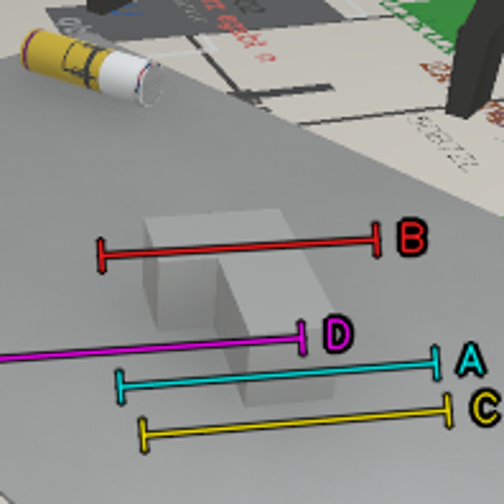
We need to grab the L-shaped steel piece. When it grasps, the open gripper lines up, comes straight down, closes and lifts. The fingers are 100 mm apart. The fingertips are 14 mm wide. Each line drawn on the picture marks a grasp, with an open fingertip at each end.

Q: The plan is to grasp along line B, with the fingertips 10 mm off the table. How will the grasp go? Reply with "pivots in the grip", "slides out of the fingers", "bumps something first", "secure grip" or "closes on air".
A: slides out of the fingers
